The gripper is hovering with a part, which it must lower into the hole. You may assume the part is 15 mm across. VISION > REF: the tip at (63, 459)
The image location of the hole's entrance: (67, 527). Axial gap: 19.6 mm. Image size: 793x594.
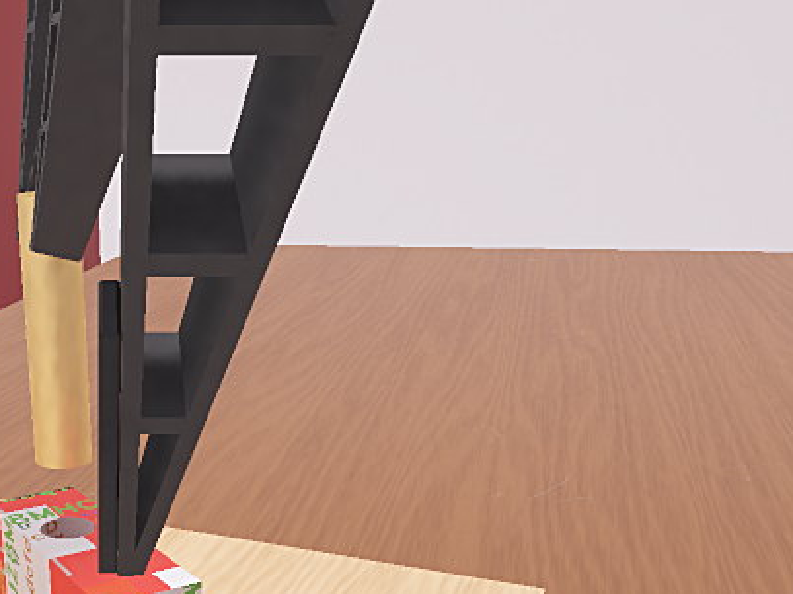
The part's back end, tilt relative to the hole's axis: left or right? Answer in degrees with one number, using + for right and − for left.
0

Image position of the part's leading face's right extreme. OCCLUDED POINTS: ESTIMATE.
(91, 458)

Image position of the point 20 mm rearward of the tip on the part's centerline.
(59, 385)

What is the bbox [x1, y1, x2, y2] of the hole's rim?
[39, 517, 95, 538]

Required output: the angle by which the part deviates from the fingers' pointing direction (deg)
16

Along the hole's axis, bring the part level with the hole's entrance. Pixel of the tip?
(67, 527)

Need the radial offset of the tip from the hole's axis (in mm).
0
